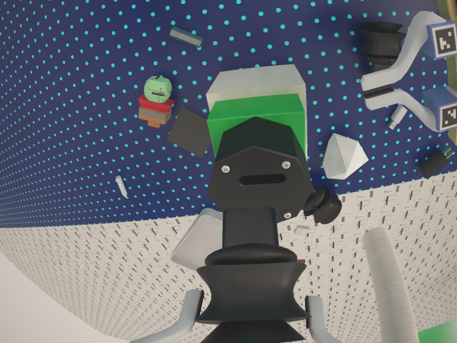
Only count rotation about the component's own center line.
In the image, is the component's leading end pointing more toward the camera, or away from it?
Away
